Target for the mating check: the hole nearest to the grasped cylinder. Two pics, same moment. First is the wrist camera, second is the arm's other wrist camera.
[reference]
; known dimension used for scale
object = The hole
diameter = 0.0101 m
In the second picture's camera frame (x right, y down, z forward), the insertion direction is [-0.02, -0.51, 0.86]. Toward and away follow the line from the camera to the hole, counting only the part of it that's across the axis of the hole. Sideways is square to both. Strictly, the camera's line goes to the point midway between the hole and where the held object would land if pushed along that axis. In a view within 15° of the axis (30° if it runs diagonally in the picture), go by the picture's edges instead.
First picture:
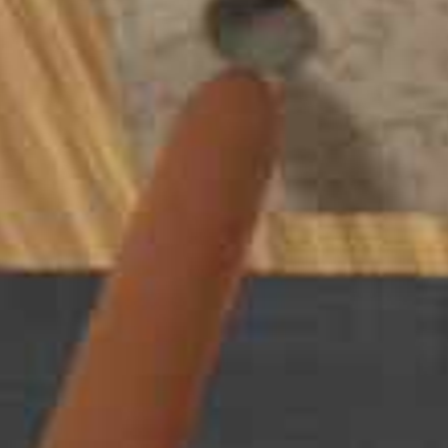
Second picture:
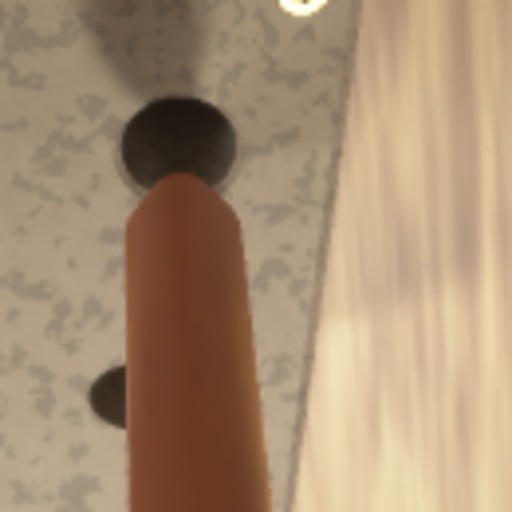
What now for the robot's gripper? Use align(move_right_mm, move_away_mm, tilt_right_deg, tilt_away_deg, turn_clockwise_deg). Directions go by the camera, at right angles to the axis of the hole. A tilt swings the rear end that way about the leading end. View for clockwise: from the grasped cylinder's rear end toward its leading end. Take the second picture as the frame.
align(0.1, 0.1, 0, 0, 0)
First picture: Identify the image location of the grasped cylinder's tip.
(241, 91)
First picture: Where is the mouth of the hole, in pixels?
(259, 35)
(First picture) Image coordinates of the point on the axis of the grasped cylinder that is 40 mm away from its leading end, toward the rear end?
(127, 410)
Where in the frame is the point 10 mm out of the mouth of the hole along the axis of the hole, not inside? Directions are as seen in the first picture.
(236, 99)
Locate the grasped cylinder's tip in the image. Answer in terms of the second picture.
(180, 201)
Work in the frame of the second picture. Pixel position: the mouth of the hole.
(179, 151)
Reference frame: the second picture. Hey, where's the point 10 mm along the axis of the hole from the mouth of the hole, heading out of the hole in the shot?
(183, 210)
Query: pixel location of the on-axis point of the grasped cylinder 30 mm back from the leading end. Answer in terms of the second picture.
(194, 419)
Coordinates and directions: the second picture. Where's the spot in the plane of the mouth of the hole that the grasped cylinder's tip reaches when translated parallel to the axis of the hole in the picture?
(177, 150)
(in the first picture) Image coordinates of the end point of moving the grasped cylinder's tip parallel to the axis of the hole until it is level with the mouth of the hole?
(261, 36)
